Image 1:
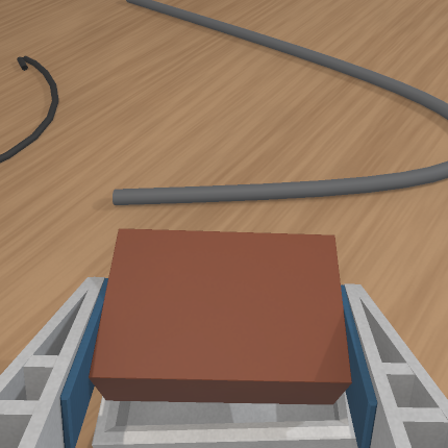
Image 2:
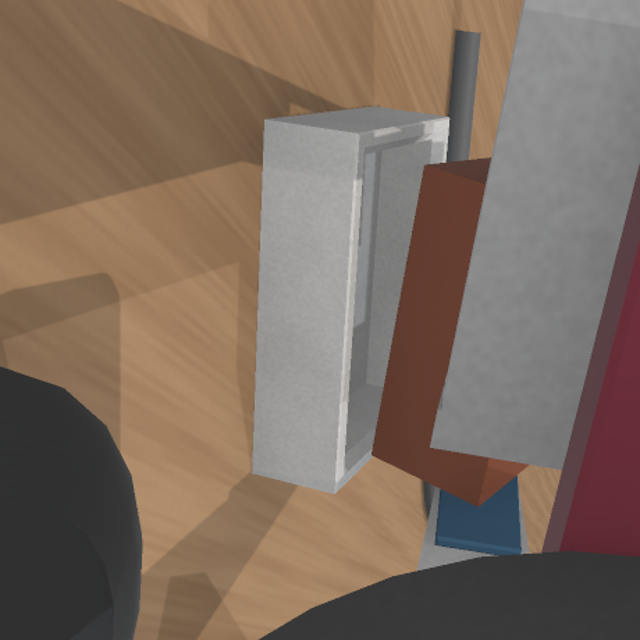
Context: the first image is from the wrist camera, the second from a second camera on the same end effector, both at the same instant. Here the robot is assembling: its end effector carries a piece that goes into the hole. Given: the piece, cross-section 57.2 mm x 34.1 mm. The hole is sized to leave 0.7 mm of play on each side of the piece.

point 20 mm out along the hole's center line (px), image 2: (491, 310)
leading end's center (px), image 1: (223, 329)
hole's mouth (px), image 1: (228, 349)
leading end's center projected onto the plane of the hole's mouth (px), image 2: (398, 289)
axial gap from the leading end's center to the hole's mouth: 10 mm

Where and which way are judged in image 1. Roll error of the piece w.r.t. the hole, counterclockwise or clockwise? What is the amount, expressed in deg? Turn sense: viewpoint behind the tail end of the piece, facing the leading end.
clockwise, 1 deg
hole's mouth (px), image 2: (397, 292)
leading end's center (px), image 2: (445, 298)
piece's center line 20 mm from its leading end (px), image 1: (224, 304)

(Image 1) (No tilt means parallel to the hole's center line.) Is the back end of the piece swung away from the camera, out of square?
No

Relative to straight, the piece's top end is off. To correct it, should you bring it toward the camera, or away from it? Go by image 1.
away
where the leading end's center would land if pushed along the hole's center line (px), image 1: (226, 348)
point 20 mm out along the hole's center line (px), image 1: (222, 311)
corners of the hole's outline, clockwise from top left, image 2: (368, 157), (441, 140), (419, 395), (348, 461)

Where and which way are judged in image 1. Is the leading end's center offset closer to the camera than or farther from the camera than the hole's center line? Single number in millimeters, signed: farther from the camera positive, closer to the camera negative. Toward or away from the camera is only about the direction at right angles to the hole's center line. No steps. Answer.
0

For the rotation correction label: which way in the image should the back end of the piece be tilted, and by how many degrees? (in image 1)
Left, 4°

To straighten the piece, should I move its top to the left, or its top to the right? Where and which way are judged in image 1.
Top to the left

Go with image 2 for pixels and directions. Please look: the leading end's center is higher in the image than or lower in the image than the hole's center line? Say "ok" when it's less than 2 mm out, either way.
ok

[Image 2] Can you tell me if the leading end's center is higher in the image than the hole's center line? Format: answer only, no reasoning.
yes

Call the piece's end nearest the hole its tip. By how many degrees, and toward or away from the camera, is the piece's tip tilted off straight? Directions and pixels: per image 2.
9 degrees, away from the camera.
